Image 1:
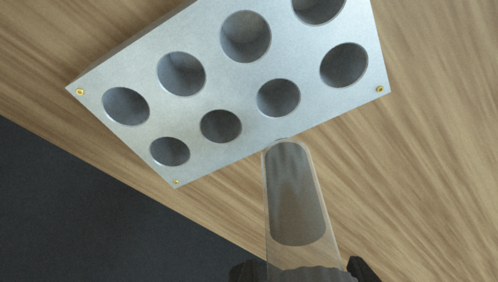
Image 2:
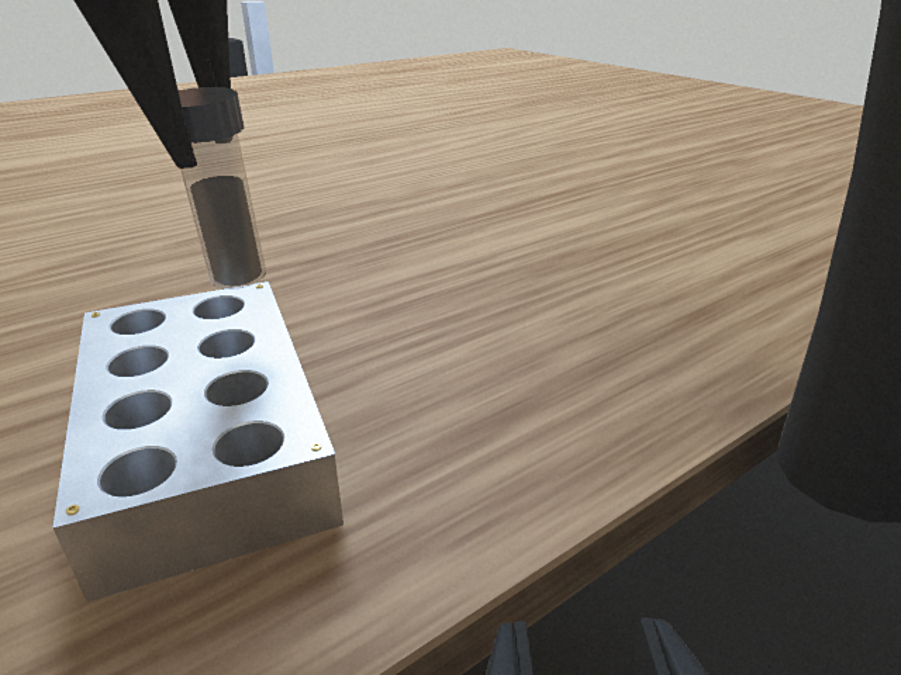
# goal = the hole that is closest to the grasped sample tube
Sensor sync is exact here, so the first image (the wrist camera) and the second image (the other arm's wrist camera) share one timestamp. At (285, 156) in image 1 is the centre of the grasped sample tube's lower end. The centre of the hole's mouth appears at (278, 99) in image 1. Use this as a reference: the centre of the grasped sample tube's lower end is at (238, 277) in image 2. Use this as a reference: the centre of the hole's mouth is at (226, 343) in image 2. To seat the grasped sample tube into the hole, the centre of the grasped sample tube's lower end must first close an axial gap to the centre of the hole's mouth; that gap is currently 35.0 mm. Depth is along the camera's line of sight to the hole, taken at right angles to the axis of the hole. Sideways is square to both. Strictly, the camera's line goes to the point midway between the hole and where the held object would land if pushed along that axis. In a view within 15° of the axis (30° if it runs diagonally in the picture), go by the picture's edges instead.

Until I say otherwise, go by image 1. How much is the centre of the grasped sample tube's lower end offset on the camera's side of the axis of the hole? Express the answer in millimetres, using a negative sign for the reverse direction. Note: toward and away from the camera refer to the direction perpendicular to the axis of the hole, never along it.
-11.7
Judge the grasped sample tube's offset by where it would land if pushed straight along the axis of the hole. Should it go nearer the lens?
Yes
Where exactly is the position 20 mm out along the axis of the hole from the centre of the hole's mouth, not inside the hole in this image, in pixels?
(283, 118)
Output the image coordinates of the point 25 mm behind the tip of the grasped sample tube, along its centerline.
(291, 194)
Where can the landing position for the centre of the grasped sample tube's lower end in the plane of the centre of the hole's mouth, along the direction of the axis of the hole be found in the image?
(275, 118)
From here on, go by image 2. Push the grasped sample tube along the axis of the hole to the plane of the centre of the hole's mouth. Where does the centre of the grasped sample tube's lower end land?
(251, 344)
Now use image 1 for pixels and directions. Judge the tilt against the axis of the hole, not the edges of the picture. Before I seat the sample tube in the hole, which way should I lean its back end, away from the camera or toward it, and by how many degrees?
Away from the camera, by 2 degrees.
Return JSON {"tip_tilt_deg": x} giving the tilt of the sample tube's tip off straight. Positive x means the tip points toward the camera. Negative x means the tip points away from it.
{"tip_tilt_deg": -2}
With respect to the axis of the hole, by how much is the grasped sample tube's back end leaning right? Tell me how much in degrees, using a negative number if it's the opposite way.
-2
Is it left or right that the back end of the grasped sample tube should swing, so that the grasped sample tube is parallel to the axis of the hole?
right
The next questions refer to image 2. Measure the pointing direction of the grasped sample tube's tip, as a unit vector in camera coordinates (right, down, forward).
[0.03, 0.83, 0.56]
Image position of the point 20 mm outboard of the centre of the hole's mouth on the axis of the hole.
(218, 305)
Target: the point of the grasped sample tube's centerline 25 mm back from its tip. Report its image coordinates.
(226, 224)
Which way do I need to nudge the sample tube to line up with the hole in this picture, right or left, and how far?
Left, 10.8 mm
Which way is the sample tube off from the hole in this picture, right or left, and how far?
Right, 10.8 mm
